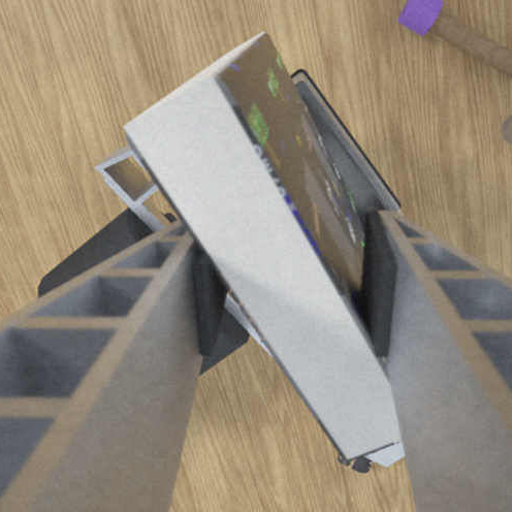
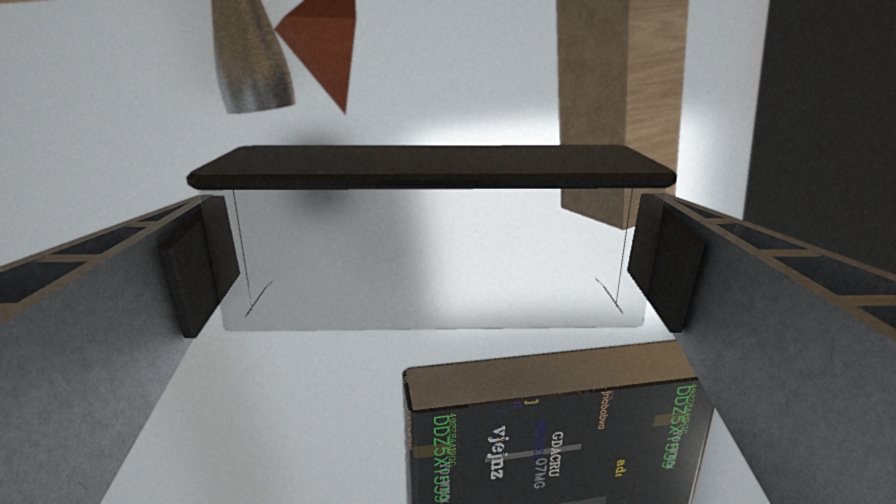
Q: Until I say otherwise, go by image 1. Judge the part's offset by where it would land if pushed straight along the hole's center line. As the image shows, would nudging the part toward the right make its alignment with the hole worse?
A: No

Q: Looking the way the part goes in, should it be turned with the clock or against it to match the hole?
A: Against it

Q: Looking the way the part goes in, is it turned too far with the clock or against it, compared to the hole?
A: With it

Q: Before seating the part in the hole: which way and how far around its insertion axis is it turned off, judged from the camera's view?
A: clockwise 9°

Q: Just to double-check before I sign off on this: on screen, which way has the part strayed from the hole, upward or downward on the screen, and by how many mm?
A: Upward, 23.1 mm

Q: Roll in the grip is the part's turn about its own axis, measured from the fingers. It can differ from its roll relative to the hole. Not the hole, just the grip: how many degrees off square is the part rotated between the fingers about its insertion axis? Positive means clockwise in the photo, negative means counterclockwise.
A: -29°

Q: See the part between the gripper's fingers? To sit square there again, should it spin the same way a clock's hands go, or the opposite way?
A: It should spin the same way as a clock's hands, by 29°.

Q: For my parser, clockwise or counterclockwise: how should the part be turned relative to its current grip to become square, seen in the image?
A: clockwise
